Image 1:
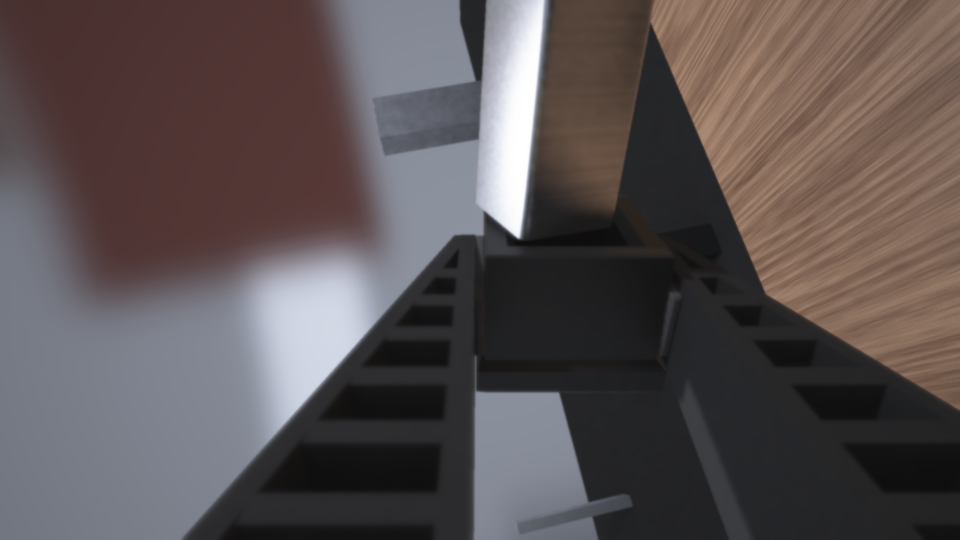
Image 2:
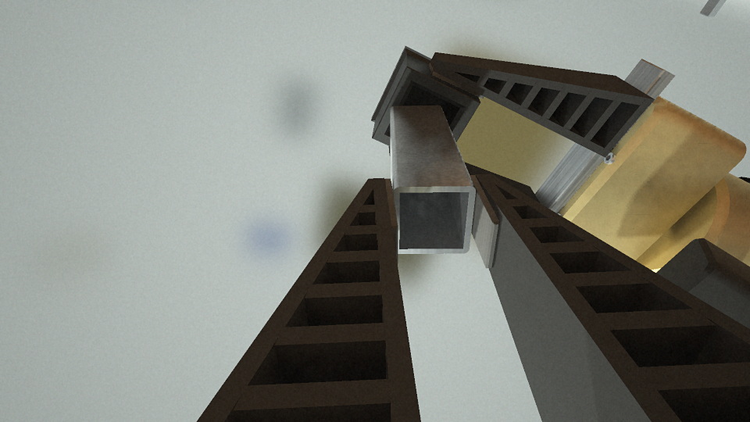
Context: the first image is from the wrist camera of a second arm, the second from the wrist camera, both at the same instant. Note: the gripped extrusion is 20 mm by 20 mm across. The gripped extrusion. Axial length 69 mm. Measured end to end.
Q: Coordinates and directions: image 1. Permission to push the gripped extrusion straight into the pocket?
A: No. Tilt the gripped extrusion's tail end 3° to the left, pivoting on its tip. Turn it 26° clockwise, as seen from its tail end. Shift the gripped extrusion 5 mm to the right and 1 mm toward the viewer. Then slide it straight in.
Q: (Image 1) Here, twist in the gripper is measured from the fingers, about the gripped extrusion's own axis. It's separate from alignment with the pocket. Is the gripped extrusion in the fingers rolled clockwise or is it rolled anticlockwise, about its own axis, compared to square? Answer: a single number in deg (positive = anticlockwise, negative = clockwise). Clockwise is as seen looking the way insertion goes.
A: 0
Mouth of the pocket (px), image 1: [566, 220]
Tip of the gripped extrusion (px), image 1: [541, 213]
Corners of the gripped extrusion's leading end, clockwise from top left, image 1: [472, 200], [556, 190], [615, 226], [522, 241]
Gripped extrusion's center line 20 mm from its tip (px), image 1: [553, 107]
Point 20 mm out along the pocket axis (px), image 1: [574, 113]
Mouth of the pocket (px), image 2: [424, 121]
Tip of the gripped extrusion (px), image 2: [415, 130]
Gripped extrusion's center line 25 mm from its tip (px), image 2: [420, 155]
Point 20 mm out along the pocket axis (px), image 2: [426, 141]
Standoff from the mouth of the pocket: 1 mm
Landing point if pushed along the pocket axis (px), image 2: [415, 129]
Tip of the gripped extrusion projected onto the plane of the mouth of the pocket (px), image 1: [541, 217]
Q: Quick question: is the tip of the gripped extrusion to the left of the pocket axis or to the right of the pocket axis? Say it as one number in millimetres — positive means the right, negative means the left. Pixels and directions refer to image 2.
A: -4
